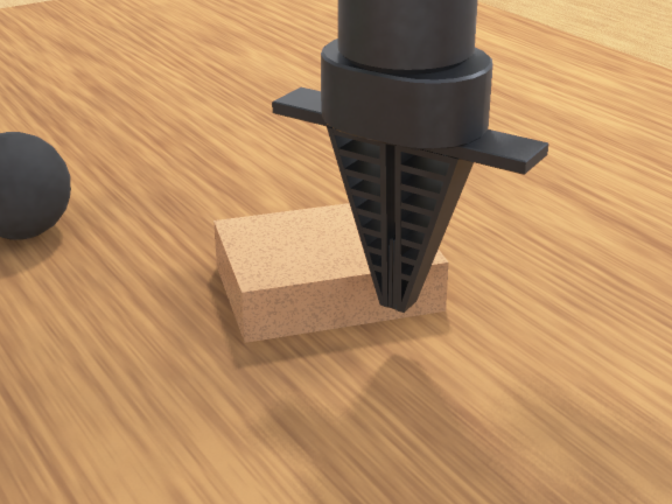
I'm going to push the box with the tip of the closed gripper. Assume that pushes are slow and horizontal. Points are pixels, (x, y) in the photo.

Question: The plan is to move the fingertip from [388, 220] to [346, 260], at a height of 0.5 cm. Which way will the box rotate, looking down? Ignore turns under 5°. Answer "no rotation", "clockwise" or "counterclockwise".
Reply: clockwise
